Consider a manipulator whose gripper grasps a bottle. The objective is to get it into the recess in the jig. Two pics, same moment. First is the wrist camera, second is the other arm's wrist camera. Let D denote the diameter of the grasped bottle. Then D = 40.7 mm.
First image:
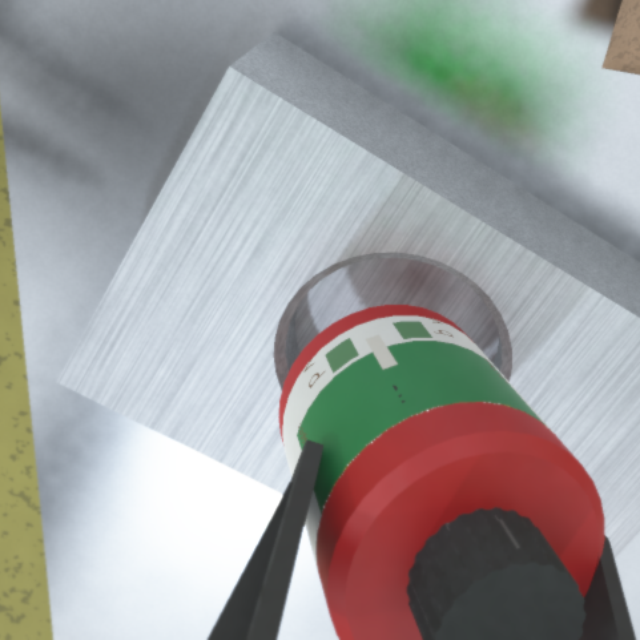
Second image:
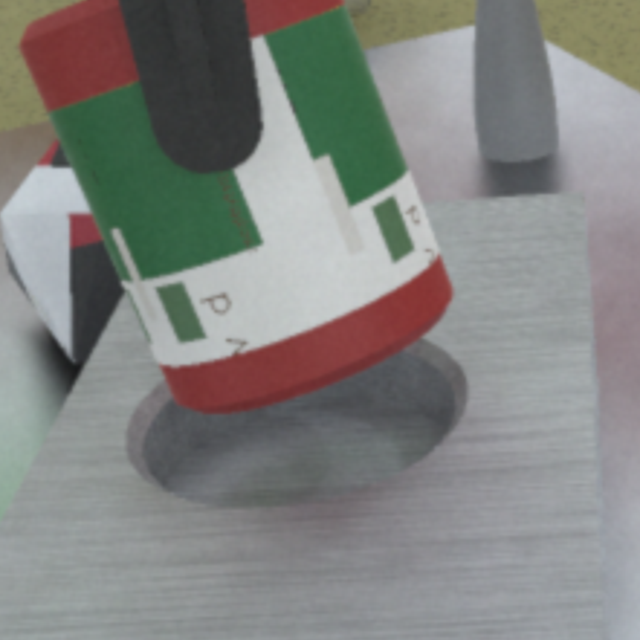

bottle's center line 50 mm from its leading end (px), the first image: (469, 556)
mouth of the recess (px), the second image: (298, 407)
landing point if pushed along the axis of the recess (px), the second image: (328, 401)
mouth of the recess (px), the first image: (393, 361)
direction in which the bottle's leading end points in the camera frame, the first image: [-0.33, -0.27, 0.91]

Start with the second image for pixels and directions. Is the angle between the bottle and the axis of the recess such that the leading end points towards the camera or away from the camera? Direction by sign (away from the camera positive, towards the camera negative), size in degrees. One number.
-16.0

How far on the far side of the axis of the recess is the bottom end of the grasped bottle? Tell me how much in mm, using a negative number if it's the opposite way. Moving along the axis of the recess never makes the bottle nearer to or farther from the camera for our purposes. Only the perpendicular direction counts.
0
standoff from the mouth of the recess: 8 mm

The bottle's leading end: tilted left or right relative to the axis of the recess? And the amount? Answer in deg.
right, 11.7°

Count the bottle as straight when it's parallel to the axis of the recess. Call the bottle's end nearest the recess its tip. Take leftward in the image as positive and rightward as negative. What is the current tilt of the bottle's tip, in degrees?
-11.7°
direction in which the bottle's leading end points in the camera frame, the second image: [0.33, 0.91, 0.26]
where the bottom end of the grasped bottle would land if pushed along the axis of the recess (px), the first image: (387, 378)
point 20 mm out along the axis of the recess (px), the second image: (274, 280)
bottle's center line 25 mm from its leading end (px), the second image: (251, 185)
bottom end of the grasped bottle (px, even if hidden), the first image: (383, 399)
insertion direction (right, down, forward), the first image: [0.00, -0.38, 0.92]
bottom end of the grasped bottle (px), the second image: (320, 354)

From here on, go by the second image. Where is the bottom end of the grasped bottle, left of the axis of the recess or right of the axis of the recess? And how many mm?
right, 4 mm

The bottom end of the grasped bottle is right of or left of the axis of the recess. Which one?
right
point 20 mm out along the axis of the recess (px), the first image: (385, 419)

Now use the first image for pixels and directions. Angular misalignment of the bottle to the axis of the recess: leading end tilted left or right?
left

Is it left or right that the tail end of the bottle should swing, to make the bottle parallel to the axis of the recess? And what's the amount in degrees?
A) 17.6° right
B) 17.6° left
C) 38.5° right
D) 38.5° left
B
